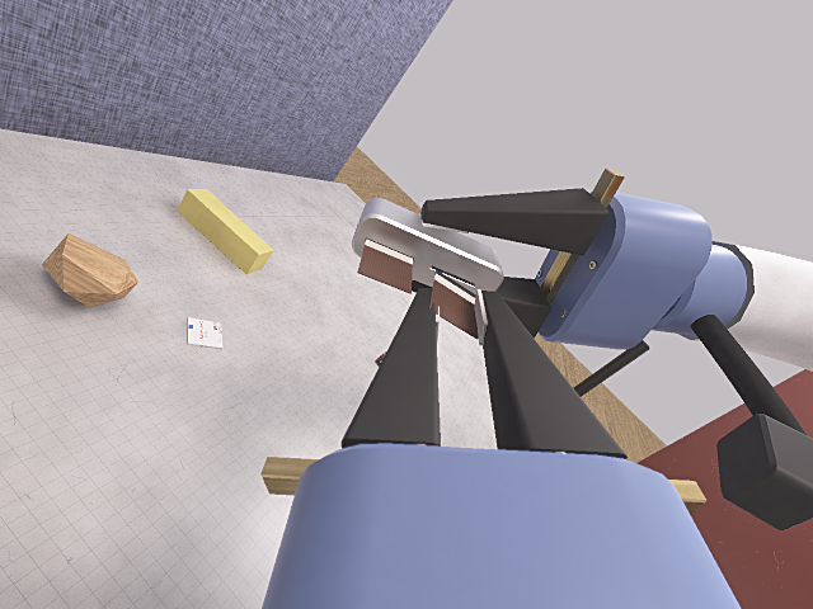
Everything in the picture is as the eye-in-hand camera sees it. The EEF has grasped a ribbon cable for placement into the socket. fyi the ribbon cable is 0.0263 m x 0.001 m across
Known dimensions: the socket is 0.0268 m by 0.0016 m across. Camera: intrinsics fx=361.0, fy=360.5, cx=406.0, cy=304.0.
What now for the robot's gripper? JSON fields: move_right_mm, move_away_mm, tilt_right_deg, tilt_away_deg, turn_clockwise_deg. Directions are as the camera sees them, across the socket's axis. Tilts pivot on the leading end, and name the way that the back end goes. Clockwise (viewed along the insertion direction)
{"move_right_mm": -1.2, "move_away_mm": 1.8, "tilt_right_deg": 6, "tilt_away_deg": 4, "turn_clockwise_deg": -7}
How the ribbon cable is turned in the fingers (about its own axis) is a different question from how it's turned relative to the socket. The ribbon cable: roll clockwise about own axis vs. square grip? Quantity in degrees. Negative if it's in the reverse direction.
31
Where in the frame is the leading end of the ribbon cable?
[456, 283]
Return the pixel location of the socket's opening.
[453, 276]
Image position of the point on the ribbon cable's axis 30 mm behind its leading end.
[454, 317]
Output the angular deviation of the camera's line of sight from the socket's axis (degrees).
33°
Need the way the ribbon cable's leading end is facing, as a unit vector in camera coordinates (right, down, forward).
[0.15, -0.55, 0.82]
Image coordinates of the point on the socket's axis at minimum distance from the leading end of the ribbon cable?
[454, 286]
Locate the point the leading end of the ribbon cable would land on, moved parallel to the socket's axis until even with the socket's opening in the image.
[455, 273]
